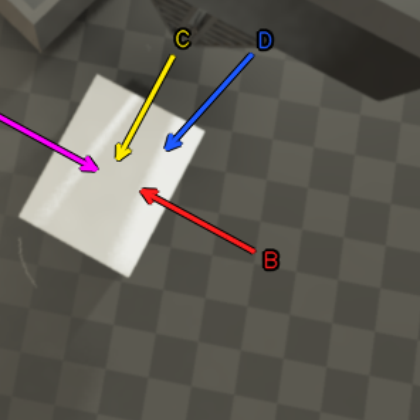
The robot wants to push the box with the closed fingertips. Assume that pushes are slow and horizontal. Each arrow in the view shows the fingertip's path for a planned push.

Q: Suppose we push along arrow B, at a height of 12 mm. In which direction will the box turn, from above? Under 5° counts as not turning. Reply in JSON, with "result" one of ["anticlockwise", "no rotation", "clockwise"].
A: {"result": "no rotation"}
